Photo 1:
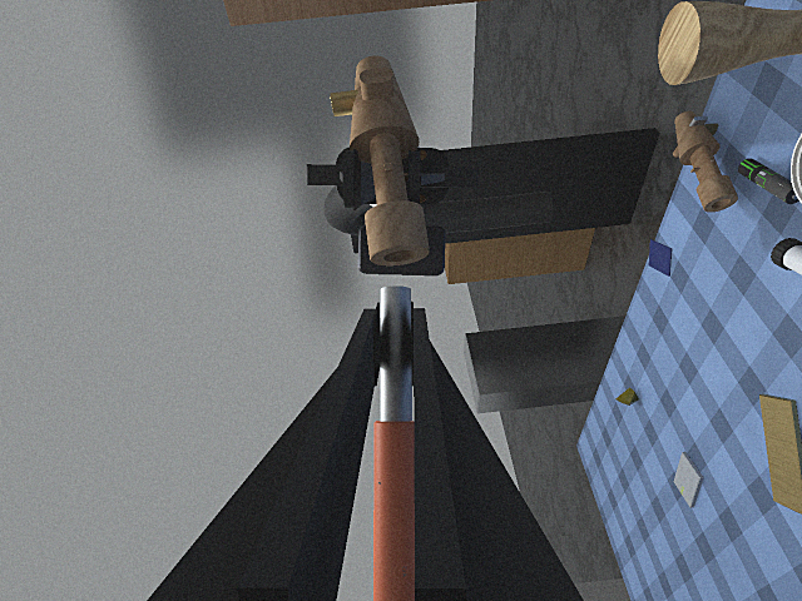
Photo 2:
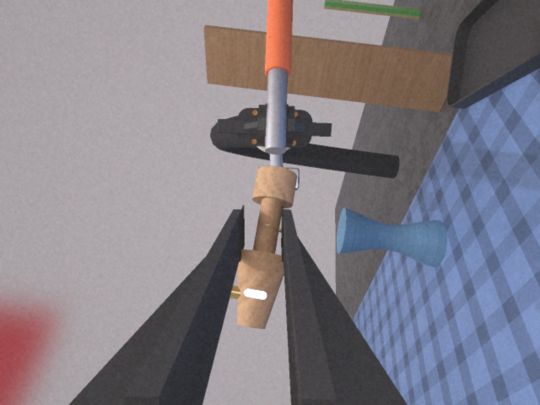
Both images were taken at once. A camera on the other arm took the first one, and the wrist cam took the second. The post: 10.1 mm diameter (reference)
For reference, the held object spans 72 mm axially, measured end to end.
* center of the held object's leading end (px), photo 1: (399, 256)
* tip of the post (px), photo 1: (395, 289)
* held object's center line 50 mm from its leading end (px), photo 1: (381, 121)
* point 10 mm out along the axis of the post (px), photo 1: (395, 260)
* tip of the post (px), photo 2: (275, 150)
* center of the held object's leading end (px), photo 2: (277, 173)
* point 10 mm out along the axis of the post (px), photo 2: (274, 170)
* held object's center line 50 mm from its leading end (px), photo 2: (259, 275)
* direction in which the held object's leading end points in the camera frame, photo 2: [0.17, -0.95, 0.26]
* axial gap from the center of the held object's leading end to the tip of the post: 10.4 mm
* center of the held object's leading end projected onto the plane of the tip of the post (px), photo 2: (278, 153)
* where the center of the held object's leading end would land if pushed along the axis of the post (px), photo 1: (400, 287)
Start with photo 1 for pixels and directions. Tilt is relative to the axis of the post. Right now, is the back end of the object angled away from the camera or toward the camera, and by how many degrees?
Away from the camera, 2.2 degrees
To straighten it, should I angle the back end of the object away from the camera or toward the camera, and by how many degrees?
Toward the camera, 2.2 degrees
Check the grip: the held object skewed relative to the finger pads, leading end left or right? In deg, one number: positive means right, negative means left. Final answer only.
8.9
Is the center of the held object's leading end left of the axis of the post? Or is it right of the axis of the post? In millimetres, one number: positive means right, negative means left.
1.4
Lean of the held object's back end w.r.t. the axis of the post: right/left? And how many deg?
left, 7.4°
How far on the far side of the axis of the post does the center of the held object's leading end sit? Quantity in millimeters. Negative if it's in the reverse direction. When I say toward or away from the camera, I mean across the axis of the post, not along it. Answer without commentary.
-3.1
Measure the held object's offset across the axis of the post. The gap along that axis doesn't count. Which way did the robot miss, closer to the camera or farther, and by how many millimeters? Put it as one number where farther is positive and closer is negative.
-3.1 mm
